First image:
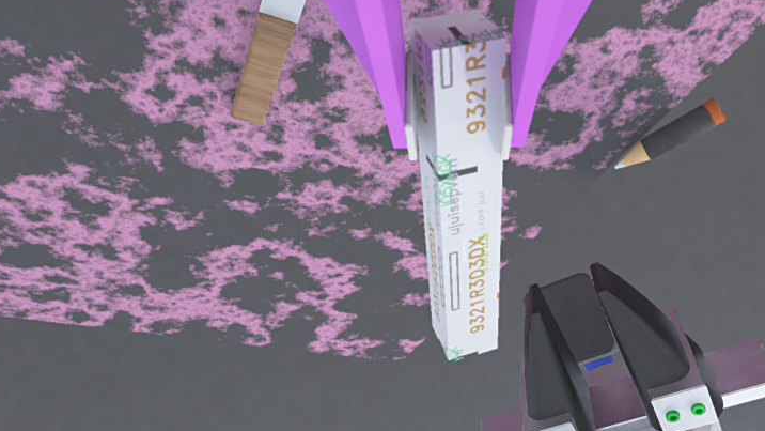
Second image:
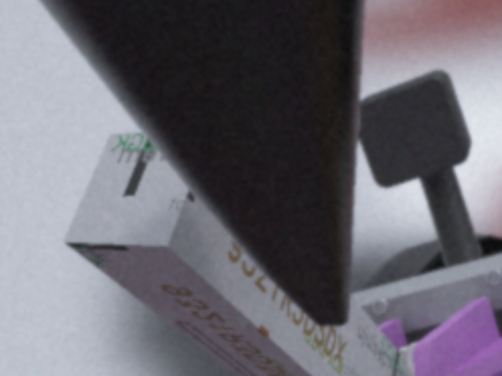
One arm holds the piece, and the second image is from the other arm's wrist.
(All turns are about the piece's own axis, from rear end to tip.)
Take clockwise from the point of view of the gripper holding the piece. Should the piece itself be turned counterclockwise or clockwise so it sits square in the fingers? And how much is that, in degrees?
20 degrees clockwise

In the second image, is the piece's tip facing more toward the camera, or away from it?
Toward

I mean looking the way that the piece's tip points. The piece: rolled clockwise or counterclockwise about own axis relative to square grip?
Counterclockwise

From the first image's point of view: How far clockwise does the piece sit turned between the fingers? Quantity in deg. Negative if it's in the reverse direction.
-20
